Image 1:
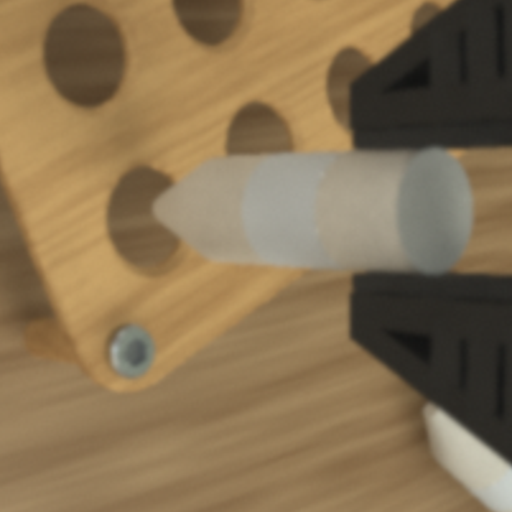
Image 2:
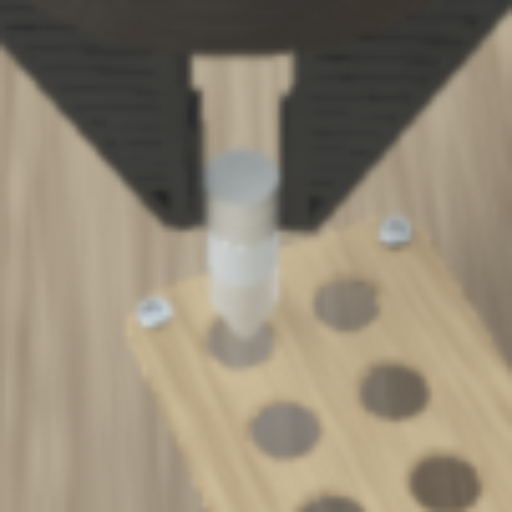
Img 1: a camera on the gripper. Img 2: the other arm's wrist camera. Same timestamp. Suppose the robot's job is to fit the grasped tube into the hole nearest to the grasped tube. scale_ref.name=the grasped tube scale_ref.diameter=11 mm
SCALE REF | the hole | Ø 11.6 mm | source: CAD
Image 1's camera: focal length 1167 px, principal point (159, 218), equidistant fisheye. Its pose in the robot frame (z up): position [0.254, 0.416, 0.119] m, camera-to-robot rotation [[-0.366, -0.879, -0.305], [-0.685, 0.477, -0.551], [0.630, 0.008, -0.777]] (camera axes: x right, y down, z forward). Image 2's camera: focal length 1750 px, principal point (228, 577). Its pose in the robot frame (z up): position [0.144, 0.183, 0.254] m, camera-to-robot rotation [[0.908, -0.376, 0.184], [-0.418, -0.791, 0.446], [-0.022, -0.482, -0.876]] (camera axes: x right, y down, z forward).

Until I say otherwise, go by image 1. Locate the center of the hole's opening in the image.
(152, 217)

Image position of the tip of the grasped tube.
(162, 208)

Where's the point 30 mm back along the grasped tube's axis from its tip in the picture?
(368, 210)

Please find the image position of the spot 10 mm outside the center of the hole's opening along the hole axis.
(212, 217)

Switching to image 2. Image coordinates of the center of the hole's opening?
(240, 338)

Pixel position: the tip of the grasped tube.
(245, 332)

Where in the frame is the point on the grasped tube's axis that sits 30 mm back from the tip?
(242, 212)

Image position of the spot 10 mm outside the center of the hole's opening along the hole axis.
(239, 301)

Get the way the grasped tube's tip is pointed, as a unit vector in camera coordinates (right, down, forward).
[0.03, 0.49, 0.87]

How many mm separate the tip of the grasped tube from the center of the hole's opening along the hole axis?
1.8 mm

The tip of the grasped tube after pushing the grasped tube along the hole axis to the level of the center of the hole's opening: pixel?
(245, 338)

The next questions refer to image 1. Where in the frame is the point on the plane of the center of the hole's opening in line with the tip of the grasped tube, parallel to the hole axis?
(152, 208)

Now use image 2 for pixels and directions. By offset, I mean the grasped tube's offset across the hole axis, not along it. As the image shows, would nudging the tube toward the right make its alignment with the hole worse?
Yes

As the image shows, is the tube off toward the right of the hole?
Yes
